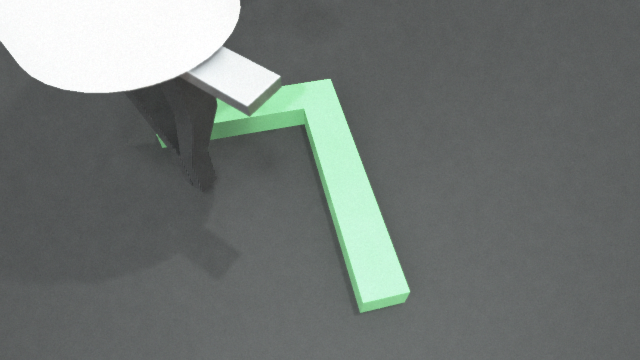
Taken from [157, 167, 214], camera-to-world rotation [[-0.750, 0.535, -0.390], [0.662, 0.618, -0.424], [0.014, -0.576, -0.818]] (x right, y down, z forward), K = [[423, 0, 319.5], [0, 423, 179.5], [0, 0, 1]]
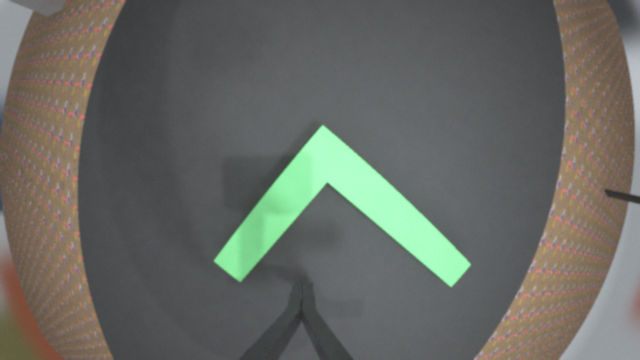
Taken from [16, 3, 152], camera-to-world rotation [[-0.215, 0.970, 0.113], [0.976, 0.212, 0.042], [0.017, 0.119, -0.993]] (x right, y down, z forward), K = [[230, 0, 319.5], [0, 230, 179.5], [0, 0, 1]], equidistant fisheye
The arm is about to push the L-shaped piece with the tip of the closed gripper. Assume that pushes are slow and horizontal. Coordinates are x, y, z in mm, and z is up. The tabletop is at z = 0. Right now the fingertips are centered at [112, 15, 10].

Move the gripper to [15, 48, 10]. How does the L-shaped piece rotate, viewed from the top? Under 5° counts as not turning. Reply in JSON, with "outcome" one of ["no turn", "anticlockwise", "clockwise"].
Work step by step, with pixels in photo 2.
The push goes from [303, 289] to [384, 166].
In photo 2, it goes mostly up.
The center of mass is at [350, 220].
The push's line passes through the center of mass.
Pushing up, through the center of mass, slides it with almost no turn.
Answer: {"outcome": "no turn"}
